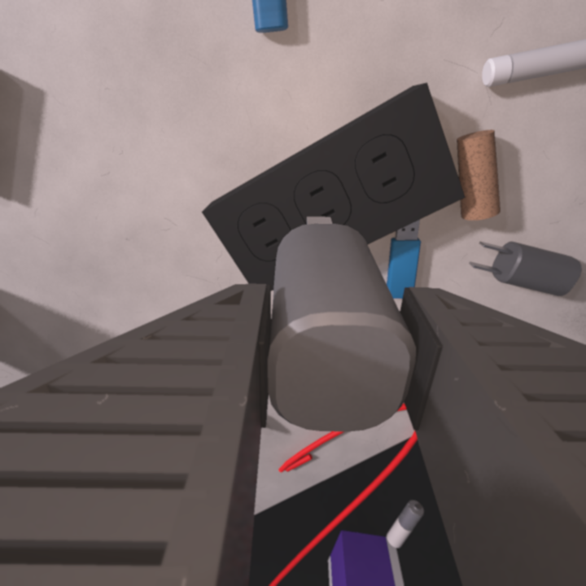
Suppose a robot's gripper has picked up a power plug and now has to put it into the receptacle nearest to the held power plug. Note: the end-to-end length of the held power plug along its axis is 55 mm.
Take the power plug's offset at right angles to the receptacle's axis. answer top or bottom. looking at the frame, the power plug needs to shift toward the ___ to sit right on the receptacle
bottom
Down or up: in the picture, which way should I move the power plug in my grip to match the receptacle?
down
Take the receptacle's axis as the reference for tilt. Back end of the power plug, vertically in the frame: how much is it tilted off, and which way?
3°, down
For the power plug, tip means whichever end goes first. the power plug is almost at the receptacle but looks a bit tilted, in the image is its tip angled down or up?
its tip is angled up.
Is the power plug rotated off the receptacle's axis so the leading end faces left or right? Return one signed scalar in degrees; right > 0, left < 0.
-2
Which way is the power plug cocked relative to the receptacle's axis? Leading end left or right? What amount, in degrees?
2 degrees left
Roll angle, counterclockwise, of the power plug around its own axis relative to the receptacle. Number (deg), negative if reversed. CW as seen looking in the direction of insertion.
-30
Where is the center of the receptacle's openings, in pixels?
x=322, y=203
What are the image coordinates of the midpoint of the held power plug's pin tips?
x=317, y=241
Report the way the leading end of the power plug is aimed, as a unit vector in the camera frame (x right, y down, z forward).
[0.00, -0.50, 0.87]
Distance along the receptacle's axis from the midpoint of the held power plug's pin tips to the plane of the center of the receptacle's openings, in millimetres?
Can't tell exactly from nearly end-on: about 75 to 95 mm. A look from the side would help.
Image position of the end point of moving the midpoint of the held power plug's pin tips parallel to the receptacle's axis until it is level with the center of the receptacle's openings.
x=311, y=184
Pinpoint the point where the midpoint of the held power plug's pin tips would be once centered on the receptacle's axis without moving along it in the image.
x=336, y=271
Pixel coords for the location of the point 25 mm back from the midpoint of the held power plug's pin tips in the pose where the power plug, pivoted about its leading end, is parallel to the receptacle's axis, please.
x=320, y=278
